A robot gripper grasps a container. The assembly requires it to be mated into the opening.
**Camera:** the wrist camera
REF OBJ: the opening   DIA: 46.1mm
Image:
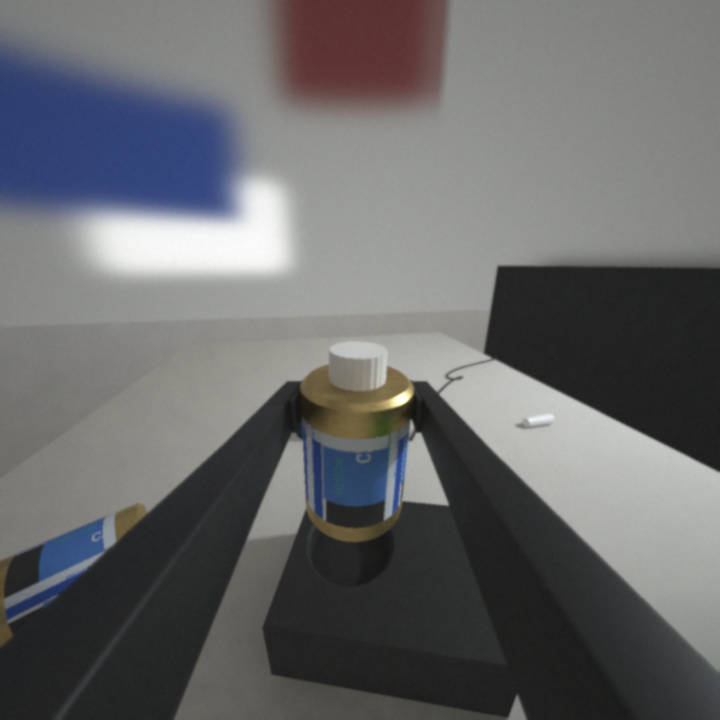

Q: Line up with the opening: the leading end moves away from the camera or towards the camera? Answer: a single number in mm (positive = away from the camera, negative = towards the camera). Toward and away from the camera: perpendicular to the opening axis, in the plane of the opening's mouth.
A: 14.0
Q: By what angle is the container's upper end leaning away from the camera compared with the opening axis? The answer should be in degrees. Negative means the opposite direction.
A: 0
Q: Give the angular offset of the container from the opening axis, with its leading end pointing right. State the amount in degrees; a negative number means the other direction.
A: -2
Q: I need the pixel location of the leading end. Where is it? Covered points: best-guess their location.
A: [353, 499]
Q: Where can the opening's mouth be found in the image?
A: [350, 539]
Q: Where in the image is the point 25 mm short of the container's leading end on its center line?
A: [355, 455]
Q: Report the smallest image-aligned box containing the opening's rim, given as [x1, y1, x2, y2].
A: [309, 505, 391, 584]
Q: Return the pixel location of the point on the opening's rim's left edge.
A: [309, 541]
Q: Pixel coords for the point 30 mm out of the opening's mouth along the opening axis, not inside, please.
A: [350, 498]
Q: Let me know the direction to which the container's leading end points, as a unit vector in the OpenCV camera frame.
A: [-0.03, 0.94, 0.33]
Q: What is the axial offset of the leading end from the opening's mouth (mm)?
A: 43.9
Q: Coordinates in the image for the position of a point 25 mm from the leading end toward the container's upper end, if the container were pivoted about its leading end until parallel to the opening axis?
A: [353, 455]
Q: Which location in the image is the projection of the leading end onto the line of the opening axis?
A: [349, 477]
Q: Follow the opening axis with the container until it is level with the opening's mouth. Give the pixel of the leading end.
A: [354, 565]
